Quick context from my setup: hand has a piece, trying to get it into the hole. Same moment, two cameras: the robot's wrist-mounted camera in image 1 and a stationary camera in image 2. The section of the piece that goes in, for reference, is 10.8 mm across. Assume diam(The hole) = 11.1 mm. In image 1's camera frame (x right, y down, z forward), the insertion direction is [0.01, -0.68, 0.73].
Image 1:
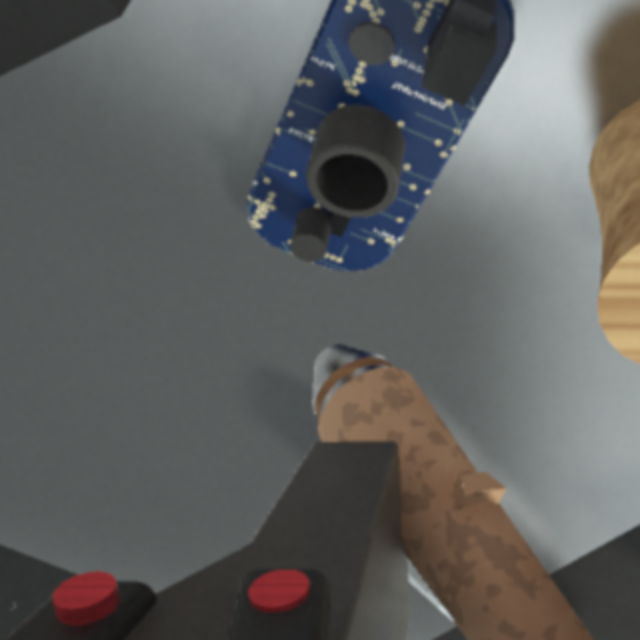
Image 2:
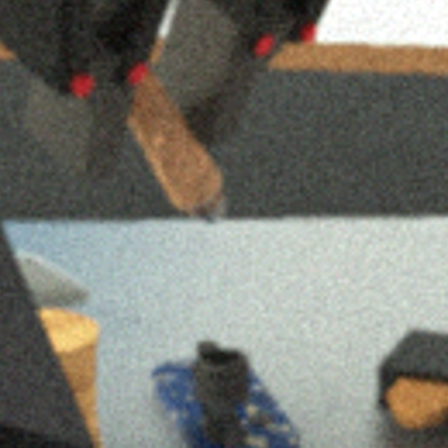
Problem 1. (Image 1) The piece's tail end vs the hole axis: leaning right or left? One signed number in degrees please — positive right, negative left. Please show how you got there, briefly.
Tip at [333, 360]
30 mm back along its center line: [453, 529]
If it were straight, that would be at [291, 572]
The difference has a component of 150.5 px right
At about 9.43 px/mm, that's 150.5 / 9.43 = 16.0 mm
Its tail end leans asin(16.0 / 30) = 32° that way, so its tip points left
Answer: +32
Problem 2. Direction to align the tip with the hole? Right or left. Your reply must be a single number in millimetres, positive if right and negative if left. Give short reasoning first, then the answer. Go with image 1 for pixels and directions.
Tip at [333, 360], hole at [352, 183]
Gap along the axis ≈ 37.4 mm
Pushed straight in, it lands at [368, 180]
Its miss has a component of 15.2 px right
Scale that way ≈ 6.57 px/mm
Offset = 15.2 / 6.57 = 2.3 mm
Answer: -2.3
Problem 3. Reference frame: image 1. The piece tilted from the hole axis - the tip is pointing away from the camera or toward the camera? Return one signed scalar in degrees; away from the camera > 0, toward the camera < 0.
+11
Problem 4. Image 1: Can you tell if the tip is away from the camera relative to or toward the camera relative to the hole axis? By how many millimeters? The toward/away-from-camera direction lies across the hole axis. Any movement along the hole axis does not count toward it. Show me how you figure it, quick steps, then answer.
Image 1: tip at [333, 360], hole at [352, 183]
Image 2: tip at [213, 216], hole at [221, 357]
Let g be the gap along the axis, d the offset away from image 1's camera, and s the offset to the right in image 1
s ≈ 2.3 mm
In image 1 it looks 22.4 mm out along the axis: 0.62 g + 0.78 d - 0.01 s = 22.4
In image 2 it looks 34.2 mm out along the axis: 0.93 g + 0.32 d - 0.16 s = 34.2
Solving: g = 37.5 mm, d = -1.1 mm
Answer: Toward, 1.1 mm
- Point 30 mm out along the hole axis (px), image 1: [322, 321]
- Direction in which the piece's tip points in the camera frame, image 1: [-0.55, -0.56, 0.62]
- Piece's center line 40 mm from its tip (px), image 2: [141, 96]
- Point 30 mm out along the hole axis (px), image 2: [220, 243]
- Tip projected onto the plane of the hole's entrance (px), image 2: [215, 360]
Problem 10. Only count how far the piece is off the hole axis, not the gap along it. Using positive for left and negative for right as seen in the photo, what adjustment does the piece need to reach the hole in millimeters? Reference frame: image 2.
-1.6 mm
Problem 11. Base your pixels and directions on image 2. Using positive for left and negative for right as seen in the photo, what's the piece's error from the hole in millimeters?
+1.6 mm
